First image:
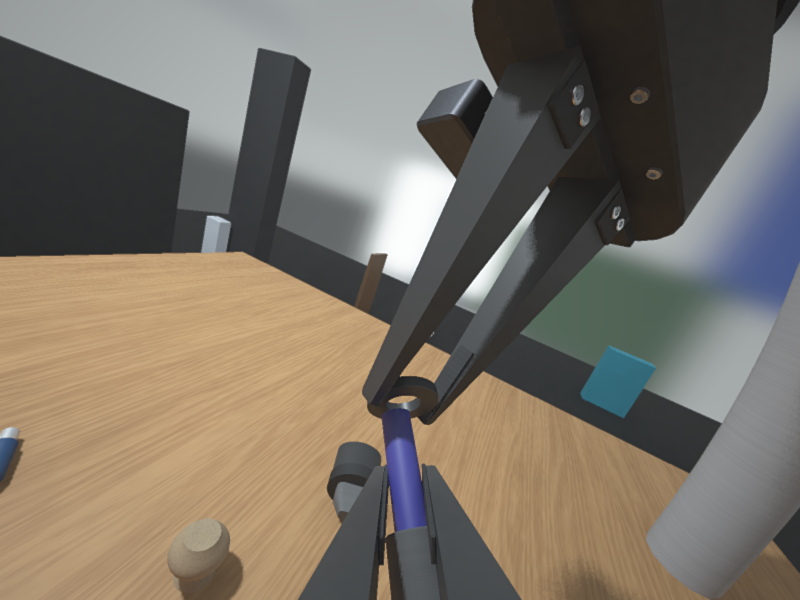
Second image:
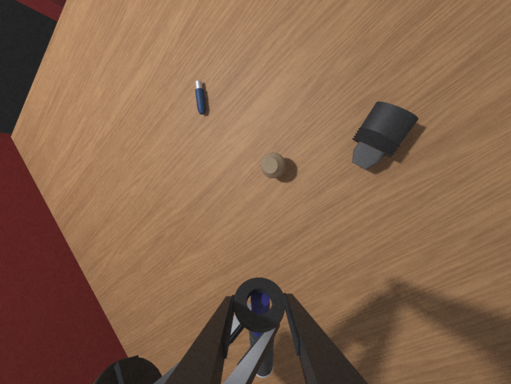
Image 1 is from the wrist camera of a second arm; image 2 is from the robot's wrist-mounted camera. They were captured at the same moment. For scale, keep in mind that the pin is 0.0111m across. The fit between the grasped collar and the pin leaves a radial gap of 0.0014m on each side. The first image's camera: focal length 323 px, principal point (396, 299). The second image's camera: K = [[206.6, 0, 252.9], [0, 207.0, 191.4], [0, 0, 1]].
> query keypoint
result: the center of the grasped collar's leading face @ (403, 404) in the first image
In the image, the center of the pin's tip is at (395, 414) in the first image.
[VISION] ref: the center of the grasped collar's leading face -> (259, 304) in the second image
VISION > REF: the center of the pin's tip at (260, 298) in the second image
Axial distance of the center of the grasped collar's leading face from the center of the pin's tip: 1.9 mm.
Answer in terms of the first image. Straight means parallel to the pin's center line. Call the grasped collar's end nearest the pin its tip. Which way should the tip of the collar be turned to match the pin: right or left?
Right
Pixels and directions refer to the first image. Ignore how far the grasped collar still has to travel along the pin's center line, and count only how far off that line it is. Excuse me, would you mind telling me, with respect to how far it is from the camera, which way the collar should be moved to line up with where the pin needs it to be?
Farther from the camera
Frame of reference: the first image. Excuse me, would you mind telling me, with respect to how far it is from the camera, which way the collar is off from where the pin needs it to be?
Too near the camera
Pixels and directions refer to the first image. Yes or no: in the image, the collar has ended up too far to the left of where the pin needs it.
No
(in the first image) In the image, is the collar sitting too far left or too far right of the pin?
Right
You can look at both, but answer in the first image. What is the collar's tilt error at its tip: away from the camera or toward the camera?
The tip is off by 2° toward the camera.
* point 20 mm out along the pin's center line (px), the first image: (388, 369)
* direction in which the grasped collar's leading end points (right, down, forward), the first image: [0.11, 0.71, -0.69]
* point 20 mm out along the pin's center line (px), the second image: (259, 276)
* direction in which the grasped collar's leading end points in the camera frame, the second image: [-0.01, 0.84, 0.55]
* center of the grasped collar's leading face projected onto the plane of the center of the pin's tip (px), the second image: (259, 306)
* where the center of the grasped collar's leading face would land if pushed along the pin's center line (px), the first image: (404, 409)
